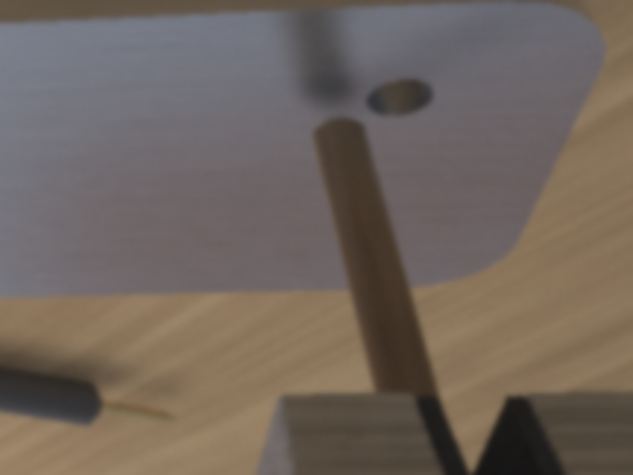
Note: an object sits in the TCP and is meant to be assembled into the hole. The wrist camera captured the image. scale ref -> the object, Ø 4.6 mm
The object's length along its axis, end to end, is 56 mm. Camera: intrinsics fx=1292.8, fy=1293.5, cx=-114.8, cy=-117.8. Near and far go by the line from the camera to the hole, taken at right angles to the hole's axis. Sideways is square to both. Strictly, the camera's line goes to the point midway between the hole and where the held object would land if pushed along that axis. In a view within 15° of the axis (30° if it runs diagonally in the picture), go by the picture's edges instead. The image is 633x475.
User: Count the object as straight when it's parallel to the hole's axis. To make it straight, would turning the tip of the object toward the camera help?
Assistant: No
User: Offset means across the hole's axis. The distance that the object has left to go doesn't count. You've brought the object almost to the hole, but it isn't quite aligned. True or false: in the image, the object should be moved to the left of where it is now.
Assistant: False
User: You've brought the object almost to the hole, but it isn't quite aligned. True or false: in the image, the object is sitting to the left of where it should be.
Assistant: True
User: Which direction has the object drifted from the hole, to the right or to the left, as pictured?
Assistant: It has drifted to the left.
